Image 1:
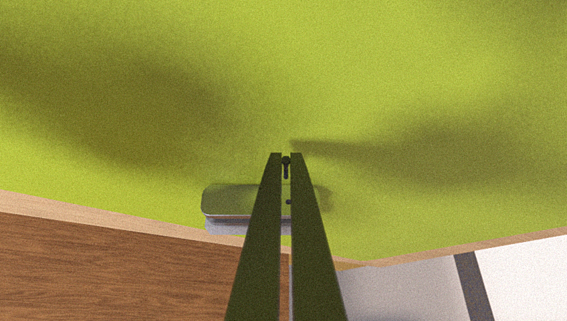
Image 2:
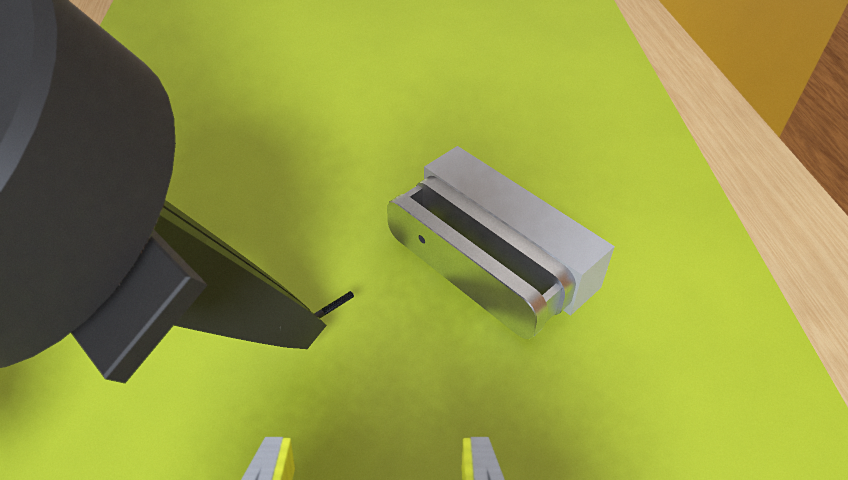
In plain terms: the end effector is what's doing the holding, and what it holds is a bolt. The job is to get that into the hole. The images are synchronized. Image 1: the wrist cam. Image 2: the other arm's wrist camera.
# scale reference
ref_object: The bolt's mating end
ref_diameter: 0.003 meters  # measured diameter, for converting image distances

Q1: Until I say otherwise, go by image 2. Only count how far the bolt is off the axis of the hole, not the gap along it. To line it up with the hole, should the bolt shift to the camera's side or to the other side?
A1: the other side
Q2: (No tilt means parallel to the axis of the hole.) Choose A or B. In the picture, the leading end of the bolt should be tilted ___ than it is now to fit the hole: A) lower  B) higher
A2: B
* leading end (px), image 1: (286, 177)
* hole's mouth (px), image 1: (288, 201)
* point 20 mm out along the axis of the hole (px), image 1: (289, 190)
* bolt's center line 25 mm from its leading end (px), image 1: (286, 161)
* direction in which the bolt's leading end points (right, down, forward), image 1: [0.00, 0.38, 0.93]
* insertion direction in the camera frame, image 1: [-0.02, 0.48, 0.88]
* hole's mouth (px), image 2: (421, 239)
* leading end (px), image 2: (351, 294)
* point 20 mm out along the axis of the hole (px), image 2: (386, 263)
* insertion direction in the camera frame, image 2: [0.72, -0.50, 0.48]
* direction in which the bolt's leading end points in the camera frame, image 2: [0.70, -0.43, 0.56]
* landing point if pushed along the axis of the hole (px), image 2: (425, 242)
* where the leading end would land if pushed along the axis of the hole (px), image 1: (285, 201)
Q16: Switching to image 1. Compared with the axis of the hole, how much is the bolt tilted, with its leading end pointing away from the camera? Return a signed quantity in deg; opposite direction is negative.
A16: 6
